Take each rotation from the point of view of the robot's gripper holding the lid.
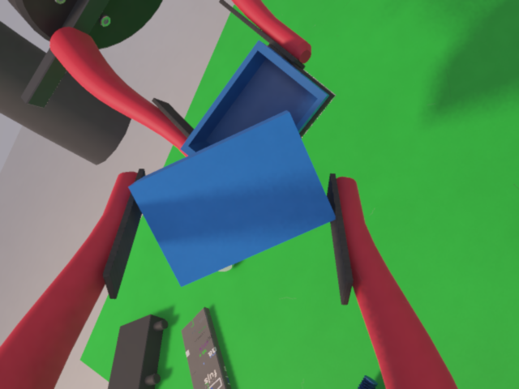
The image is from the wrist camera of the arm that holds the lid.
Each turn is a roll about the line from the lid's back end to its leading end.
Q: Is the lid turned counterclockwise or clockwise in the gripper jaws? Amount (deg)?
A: Counterclockwise, 26°
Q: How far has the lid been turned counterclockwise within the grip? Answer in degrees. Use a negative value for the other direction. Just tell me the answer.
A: 26
